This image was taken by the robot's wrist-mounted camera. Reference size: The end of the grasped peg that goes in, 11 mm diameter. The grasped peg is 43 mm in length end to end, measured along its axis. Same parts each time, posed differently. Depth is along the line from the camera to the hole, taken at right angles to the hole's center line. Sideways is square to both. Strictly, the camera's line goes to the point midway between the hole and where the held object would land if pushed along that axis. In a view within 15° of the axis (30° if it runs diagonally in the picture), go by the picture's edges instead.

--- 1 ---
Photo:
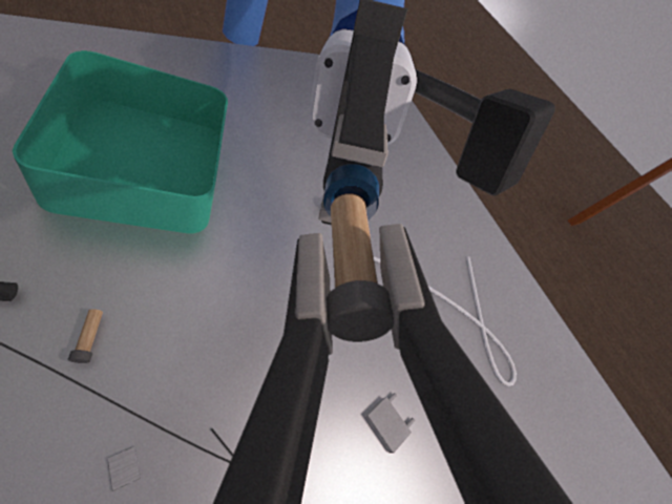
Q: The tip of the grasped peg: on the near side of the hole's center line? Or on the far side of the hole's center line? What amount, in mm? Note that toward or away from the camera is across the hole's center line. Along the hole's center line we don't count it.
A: near side, 5.7 mm
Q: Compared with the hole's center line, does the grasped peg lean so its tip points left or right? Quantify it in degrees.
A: left, 8°
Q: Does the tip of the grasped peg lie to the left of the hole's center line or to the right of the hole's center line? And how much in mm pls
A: left, 0.8 mm
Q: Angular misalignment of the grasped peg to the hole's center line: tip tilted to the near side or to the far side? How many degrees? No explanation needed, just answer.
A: near side, 3°
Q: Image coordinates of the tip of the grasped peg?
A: [347, 208]
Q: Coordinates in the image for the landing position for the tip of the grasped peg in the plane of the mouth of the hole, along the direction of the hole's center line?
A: [350, 188]
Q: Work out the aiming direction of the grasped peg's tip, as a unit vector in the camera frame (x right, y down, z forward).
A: [-0.02, -0.70, 0.71]

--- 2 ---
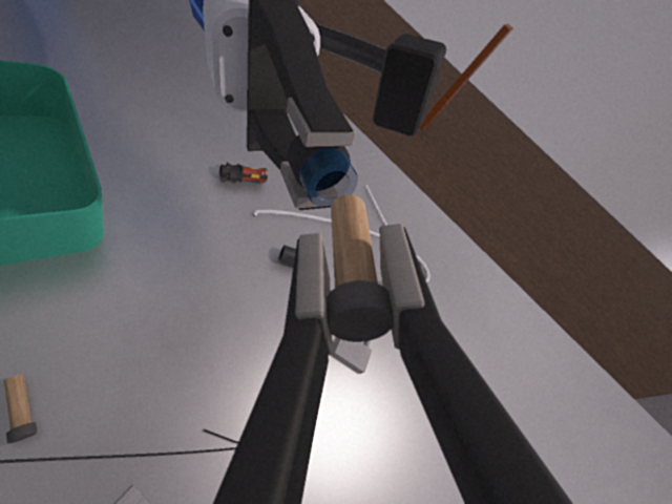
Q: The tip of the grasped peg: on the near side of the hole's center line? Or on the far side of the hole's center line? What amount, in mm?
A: near side, 7.1 mm
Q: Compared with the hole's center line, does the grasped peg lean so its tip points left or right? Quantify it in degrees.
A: right, 14°
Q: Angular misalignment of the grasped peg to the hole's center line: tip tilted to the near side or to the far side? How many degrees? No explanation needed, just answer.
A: far side, 12°
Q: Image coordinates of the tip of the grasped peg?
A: [347, 208]
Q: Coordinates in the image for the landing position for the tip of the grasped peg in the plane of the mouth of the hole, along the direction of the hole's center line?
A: [328, 172]
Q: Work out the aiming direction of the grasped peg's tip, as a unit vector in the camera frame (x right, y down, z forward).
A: [-0.02, -0.70, 0.71]

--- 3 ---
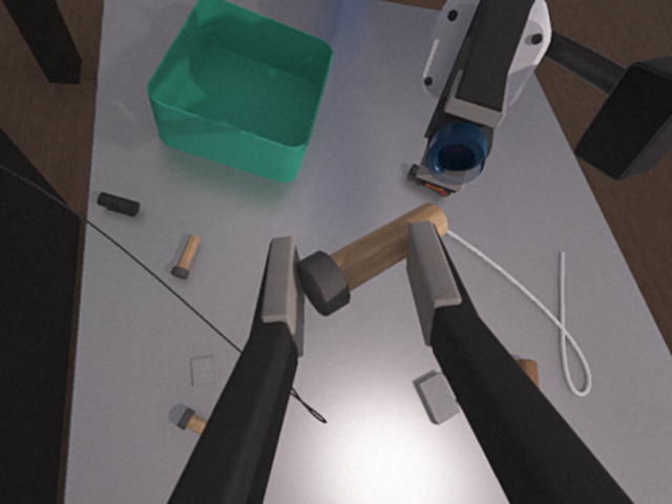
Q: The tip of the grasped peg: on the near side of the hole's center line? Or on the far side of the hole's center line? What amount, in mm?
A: far side, 0.2 mm
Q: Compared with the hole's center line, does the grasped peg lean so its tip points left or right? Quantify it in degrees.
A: right, 35°
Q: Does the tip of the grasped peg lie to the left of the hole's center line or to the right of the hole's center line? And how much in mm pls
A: left, 1.8 mm
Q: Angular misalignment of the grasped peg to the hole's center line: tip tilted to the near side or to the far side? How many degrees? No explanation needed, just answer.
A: near side, 2°
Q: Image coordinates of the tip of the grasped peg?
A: [433, 219]
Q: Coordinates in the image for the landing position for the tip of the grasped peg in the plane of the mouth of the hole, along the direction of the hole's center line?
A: [449, 160]
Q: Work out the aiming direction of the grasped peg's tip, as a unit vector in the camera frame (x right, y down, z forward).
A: [0.84, -0.44, 0.33]

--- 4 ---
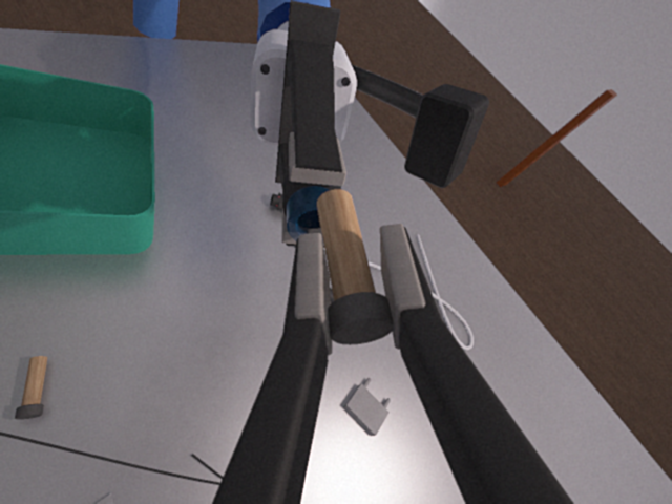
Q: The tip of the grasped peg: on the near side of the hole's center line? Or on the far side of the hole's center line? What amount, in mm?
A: near side, 12.7 mm
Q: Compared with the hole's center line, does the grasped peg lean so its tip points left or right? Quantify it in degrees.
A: left, 2°
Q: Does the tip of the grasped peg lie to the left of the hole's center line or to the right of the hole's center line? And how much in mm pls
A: right, 7.3 mm
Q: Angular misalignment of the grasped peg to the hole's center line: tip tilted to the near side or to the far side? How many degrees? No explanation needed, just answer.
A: near side, 11°
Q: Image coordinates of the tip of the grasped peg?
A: [334, 202]
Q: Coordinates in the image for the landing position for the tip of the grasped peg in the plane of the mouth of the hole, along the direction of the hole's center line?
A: [333, 193]
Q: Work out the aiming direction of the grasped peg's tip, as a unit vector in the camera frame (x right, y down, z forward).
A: [-0.14, -0.81, 0.57]

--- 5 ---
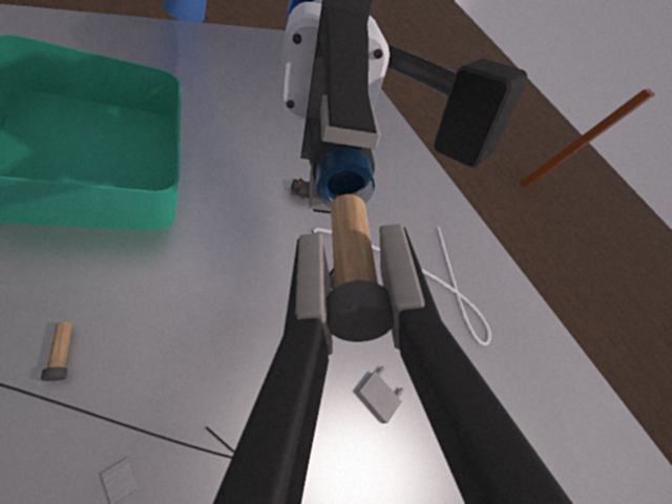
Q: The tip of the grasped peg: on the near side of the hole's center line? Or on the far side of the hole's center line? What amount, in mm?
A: 0.0 mm
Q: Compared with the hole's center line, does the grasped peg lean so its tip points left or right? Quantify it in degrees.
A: 0°
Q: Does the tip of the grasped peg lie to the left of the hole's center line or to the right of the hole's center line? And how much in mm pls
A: 0.0 mm
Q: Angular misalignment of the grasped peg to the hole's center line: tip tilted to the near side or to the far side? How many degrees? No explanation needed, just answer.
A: 0°
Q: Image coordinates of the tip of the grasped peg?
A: [347, 208]
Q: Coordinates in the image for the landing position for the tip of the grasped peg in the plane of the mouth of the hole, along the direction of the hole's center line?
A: [345, 188]
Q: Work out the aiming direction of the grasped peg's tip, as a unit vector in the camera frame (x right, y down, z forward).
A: [-0.02, -0.70, 0.71]

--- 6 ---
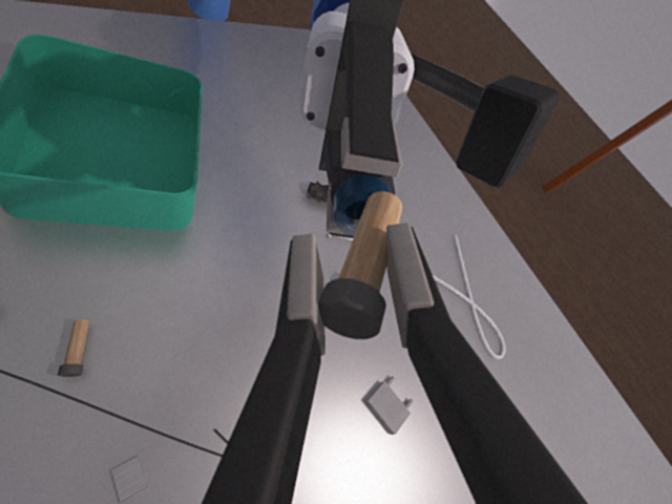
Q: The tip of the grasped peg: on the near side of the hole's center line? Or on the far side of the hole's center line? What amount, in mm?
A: near side, 5.6 mm
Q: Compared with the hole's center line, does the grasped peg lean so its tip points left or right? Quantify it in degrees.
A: right, 17°
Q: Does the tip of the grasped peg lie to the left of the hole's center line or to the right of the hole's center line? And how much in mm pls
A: right, 6.9 mm
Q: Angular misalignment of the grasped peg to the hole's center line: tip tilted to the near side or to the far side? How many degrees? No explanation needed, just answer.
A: 0°
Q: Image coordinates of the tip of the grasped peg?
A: [384, 205]
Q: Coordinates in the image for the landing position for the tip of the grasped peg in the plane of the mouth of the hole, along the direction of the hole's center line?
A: [383, 200]
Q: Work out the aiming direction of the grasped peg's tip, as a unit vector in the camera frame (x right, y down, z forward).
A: [0.32, -0.71, 0.63]

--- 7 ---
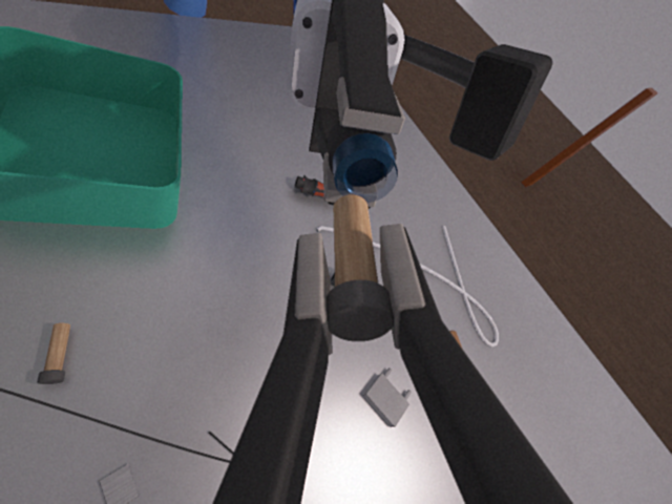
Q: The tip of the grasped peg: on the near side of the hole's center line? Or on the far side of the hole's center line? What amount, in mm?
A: far side, 7.2 mm
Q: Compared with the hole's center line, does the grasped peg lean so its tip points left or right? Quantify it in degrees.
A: right, 1°
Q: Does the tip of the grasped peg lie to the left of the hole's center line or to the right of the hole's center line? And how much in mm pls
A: left, 6.3 mm
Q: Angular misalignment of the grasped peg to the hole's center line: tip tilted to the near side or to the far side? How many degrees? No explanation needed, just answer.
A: far side, 1°
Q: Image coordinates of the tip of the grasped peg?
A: [350, 208]
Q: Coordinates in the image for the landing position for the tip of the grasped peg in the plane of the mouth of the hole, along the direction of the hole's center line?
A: [349, 199]
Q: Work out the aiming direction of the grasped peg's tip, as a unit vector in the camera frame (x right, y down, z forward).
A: [0.00, -0.70, 0.72]

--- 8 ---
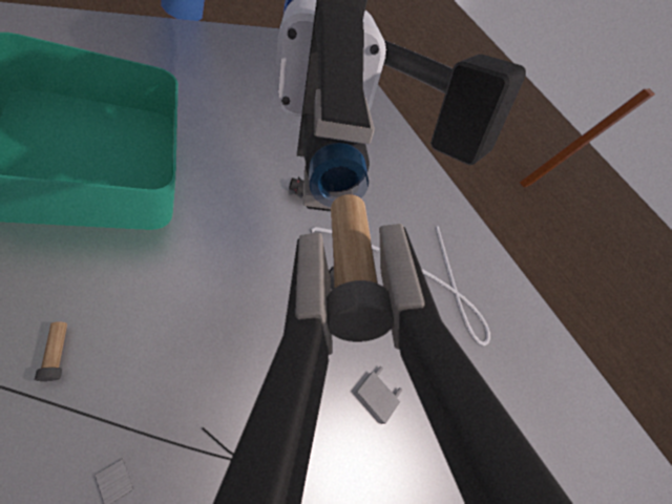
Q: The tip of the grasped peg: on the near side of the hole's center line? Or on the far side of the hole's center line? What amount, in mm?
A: far side, 2.8 mm
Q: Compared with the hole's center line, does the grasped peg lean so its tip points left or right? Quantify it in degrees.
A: 0°
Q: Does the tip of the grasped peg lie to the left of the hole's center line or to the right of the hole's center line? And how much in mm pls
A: right, 2.1 mm
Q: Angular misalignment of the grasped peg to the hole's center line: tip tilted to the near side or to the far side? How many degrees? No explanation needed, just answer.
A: 0°
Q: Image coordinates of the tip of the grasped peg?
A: [347, 208]
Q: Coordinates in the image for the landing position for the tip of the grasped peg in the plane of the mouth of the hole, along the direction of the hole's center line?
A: [345, 190]
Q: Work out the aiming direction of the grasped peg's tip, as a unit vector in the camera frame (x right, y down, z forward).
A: [-0.02, -0.70, 0.71]
